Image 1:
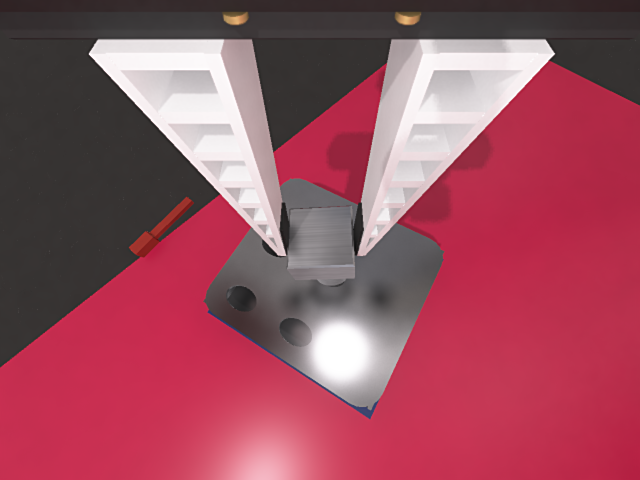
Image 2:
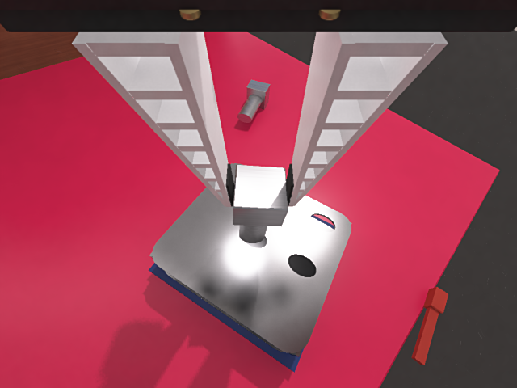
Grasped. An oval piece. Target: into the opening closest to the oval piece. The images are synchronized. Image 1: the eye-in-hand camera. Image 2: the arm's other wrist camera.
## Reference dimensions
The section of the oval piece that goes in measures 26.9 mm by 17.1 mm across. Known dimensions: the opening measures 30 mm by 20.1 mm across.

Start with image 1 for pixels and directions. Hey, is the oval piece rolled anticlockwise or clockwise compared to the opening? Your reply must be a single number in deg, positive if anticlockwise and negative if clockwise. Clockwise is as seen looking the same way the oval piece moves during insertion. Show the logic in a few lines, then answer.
Across its tip, its midline runs from [316, 276] to [346, 275]
Matched to the opening, that would run from [318, 268] to [344, 283]
So it's rolled about 30° anticlockwise
So: 30
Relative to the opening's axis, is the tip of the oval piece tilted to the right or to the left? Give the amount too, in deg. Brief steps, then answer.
Tip at [331, 275]
50 mm back along its center line: [326, 257]
If it were straight, that would be at [329, 257]
The difference has a component of 3.1 px to the left
At about 1.42 px/mm, that's 3.1 / 1.42 = 2.2 mm
Its tail end leans asin(2.2 / 50) = 3° that way, so its tip points to the right
So: Right, 3°
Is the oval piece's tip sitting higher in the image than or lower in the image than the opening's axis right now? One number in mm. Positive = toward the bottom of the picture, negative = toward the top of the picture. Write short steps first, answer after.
Tip at [331, 275], opening at [329, 274]
Gap along the axis ≈ 0.7 mm
Pushed straight in, it lands at [331, 276]
Its miss has a component of 2.0 px toward the bottom of the picture
Scale that way ≈ 1.11 px/mm
Offset = 2.0 / 1.11 = 1.8 mm
So: 1.8
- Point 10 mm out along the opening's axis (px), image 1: [328, 271]
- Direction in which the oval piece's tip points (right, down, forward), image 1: [0.10, 0.35, 0.93]
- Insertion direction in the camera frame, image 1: [0.06, 0.35, 0.93]
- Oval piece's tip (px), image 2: [251, 235]
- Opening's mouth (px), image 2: [253, 237]
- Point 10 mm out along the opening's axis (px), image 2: [254, 233]
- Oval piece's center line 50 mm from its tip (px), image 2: [256, 212]
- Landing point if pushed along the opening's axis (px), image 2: [251, 236]
